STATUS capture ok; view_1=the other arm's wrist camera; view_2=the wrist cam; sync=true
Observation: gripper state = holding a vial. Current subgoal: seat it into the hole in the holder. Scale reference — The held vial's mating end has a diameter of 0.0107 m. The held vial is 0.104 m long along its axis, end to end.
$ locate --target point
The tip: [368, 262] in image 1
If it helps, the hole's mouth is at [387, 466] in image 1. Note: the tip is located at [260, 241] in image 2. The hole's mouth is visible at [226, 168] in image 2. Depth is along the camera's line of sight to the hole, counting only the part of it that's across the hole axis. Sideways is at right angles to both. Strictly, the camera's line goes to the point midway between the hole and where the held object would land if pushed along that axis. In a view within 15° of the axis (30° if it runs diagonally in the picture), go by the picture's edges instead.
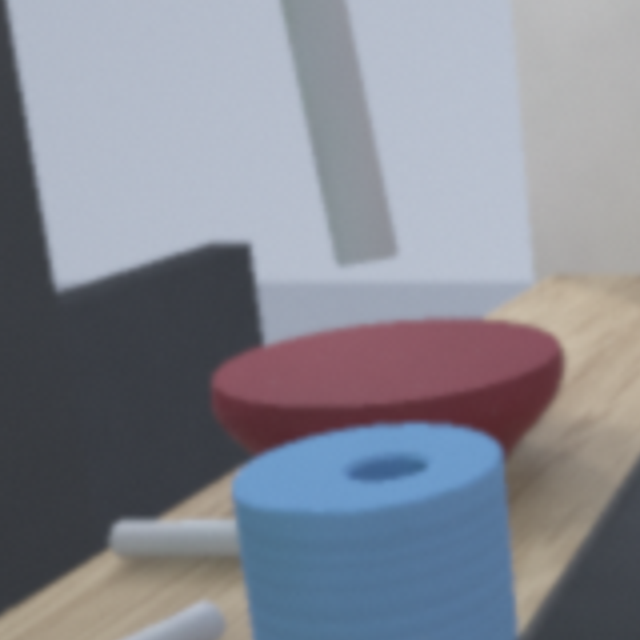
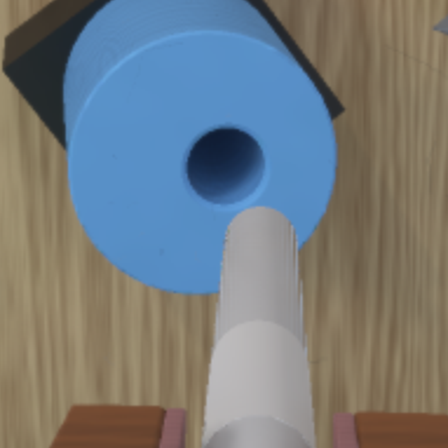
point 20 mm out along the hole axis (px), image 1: [375, 357]
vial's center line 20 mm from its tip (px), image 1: [344, 147]
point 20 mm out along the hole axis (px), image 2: [243, 209]
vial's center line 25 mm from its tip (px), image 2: [260, 294]
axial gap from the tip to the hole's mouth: 36.7 mm
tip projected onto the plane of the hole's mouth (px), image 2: [226, 161]
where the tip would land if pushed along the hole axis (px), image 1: [390, 463]

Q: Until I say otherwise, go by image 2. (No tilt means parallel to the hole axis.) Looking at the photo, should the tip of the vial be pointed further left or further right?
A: It should be pointed further left.

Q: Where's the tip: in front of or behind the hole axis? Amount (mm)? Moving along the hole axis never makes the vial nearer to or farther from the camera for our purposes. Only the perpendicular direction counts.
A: 1.1 mm in front

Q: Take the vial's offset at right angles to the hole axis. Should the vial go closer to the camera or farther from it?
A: Farther

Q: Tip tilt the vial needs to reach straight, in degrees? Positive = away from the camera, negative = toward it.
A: -9.4°

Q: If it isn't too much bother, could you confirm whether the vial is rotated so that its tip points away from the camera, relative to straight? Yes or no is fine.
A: Yes

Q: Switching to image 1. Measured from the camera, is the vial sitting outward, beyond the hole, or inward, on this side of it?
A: Outward

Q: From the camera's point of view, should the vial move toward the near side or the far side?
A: Toward the near side.
